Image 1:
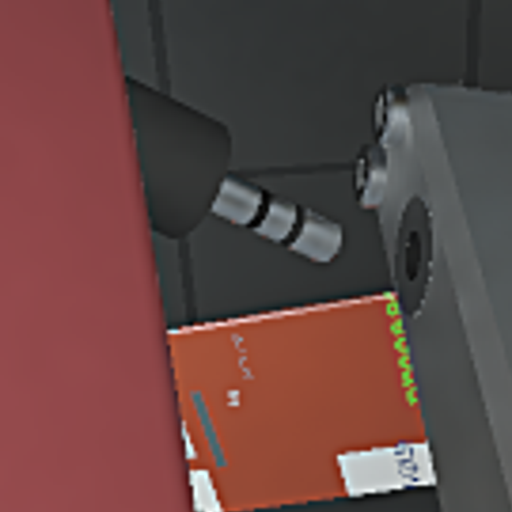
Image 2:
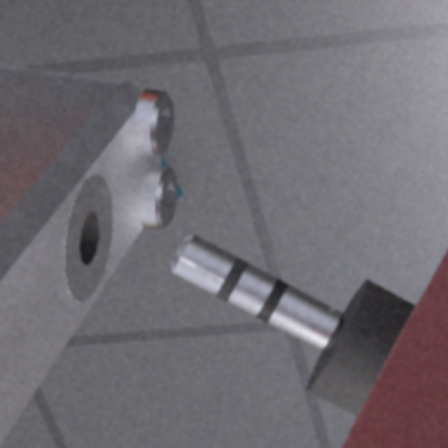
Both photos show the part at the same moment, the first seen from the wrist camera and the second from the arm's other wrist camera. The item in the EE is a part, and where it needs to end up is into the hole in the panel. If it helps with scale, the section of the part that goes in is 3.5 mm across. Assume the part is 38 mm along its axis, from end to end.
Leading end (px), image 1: [333, 245]
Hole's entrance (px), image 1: [413, 255]
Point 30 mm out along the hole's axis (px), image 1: [60, 213]
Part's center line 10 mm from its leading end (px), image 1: [235, 198]
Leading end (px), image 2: [177, 250]
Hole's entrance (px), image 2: [89, 238]
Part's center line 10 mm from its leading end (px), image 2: [292, 311]
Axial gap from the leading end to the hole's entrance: 7 mm
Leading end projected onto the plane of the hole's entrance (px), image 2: [89, 239]
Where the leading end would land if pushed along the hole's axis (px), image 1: [413, 254]

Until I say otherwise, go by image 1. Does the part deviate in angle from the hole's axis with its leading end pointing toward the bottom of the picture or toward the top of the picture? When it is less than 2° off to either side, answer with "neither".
Down

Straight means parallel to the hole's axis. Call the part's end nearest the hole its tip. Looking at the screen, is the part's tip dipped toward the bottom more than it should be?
Yes

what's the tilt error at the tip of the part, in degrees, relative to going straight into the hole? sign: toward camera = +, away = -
-19°

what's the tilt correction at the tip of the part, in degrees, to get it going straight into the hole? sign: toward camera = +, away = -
+19°
